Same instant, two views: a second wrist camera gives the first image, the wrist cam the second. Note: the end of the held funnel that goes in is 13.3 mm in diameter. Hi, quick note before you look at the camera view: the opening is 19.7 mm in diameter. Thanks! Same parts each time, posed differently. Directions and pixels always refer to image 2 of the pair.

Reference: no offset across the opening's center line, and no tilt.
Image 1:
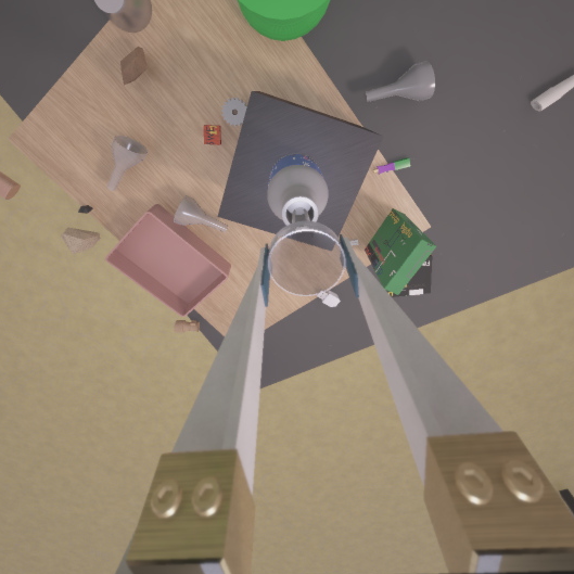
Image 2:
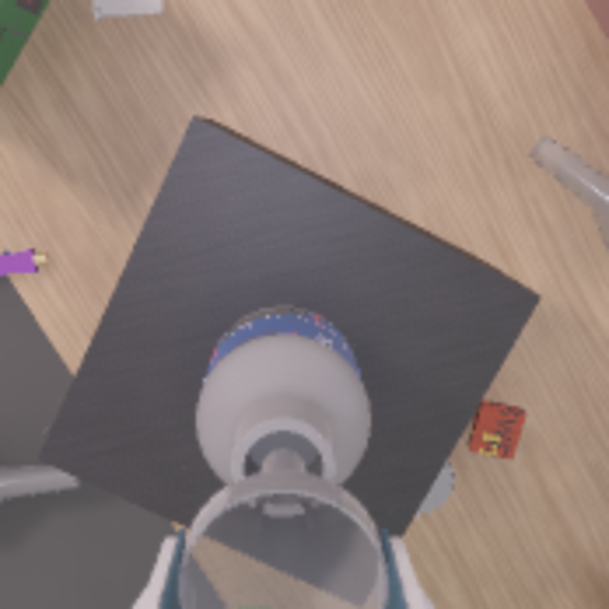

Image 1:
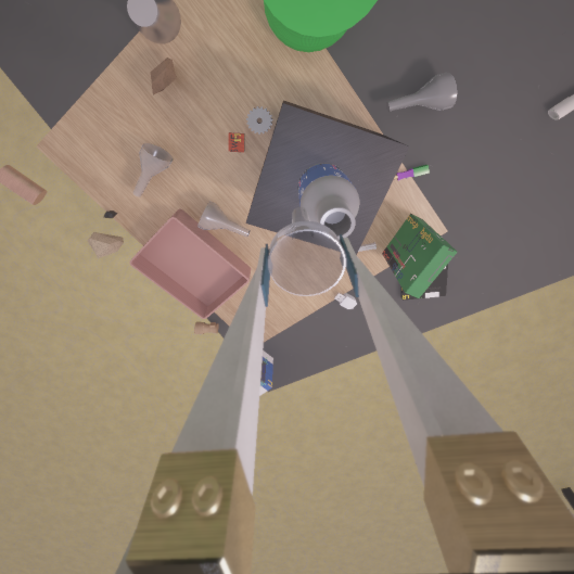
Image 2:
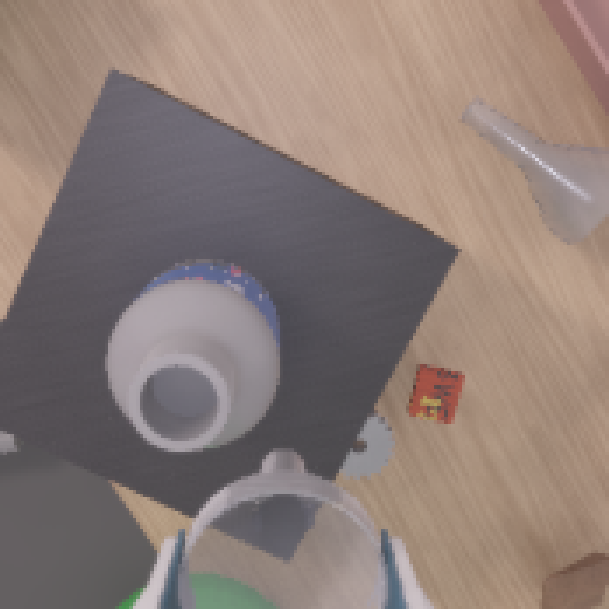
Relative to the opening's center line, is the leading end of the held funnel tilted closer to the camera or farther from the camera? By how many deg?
0 deg

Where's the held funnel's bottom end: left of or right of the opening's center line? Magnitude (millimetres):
28.2 mm right

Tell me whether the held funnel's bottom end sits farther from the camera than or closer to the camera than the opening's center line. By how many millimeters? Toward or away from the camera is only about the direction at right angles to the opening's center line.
10.0 mm farther
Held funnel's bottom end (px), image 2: [283, 469]
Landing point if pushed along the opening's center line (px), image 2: [283, 459]

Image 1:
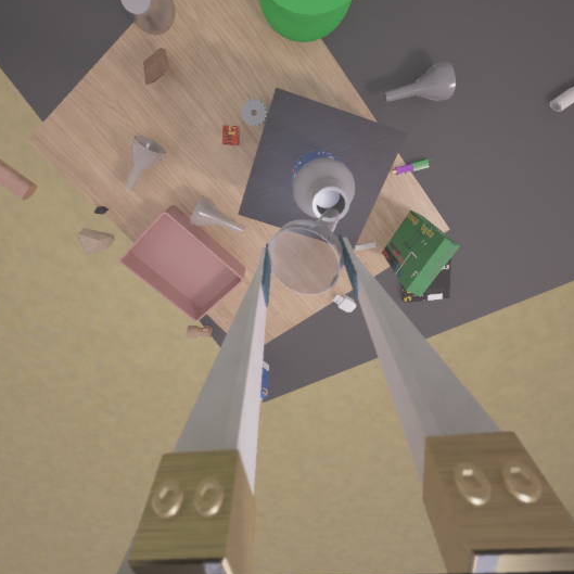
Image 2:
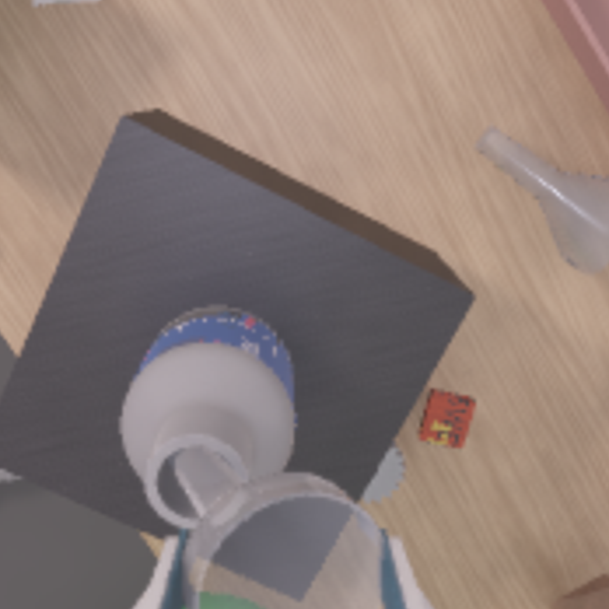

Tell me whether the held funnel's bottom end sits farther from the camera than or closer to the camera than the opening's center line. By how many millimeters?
6.3 mm closer
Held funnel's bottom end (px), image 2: [195, 465]
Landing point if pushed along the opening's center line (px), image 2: [196, 459]
